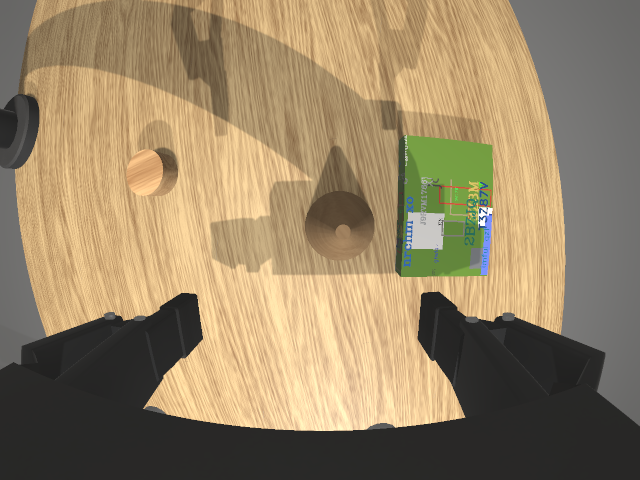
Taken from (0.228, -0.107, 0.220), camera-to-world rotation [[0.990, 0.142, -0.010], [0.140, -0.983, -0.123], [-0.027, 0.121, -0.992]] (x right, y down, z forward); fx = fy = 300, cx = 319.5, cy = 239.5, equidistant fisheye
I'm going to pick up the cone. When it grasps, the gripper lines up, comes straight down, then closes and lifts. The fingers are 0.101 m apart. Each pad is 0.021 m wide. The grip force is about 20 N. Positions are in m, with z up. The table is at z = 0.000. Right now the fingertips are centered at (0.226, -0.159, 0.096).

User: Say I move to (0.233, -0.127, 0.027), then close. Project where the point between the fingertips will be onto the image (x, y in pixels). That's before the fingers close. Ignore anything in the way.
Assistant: (331, 235)

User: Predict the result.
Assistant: It's held firmly, and lifts cleanly.

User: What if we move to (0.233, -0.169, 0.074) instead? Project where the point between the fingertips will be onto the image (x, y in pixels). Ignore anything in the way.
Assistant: (320, 324)

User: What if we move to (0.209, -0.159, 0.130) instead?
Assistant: (248, 349)

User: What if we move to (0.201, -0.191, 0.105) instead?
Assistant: (242, 380)

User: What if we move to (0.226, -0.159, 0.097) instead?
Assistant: (306, 321)

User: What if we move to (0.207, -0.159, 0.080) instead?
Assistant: (271, 302)

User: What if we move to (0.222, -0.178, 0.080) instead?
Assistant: (295, 341)

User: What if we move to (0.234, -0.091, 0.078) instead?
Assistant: (345, 170)

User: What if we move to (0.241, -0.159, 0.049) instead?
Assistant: (337, 293)
